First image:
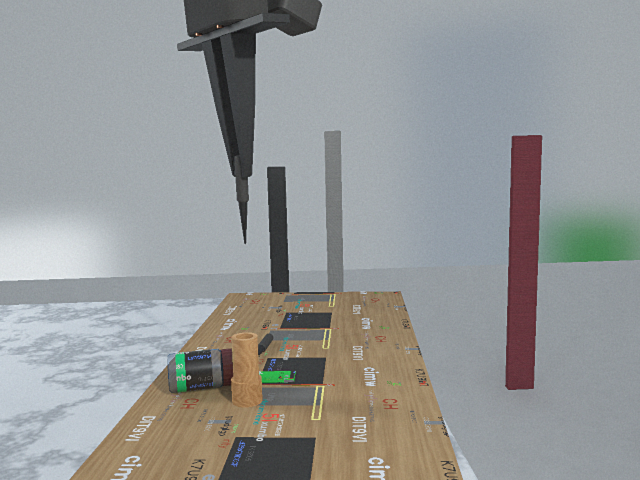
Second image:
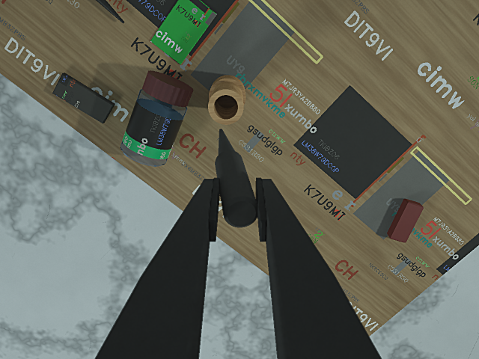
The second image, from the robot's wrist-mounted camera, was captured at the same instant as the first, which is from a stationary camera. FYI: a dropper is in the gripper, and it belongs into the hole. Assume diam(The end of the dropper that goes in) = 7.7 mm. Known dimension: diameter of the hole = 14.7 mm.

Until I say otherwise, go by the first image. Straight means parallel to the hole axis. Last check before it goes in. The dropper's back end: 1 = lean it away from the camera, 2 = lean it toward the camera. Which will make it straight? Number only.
1

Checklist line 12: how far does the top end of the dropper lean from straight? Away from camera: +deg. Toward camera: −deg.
-8°

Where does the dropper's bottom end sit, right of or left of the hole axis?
Right

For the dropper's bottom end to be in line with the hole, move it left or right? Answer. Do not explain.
Left

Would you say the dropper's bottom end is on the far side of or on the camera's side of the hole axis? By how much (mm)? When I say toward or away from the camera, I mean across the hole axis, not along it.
2.3 mm to the far side

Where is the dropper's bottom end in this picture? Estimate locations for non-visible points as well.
(245, 243)

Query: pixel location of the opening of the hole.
(244, 336)

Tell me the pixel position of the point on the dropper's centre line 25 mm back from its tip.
(243, 214)

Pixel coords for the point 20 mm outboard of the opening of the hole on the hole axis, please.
(243, 313)

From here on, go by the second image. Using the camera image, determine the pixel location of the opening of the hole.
(225, 107)

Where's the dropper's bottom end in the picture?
(220, 130)

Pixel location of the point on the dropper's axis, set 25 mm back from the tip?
(226, 151)

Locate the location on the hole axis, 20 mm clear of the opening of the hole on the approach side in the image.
(224, 113)

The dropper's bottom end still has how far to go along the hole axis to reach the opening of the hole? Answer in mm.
77.8 mm

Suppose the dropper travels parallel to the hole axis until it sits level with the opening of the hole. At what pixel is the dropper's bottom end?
(225, 99)

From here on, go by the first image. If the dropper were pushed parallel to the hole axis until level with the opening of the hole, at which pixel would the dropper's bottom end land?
(249, 335)

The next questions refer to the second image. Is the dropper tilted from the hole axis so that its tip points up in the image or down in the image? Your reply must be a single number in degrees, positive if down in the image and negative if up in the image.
-4

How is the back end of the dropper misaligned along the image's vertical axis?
Tilted down
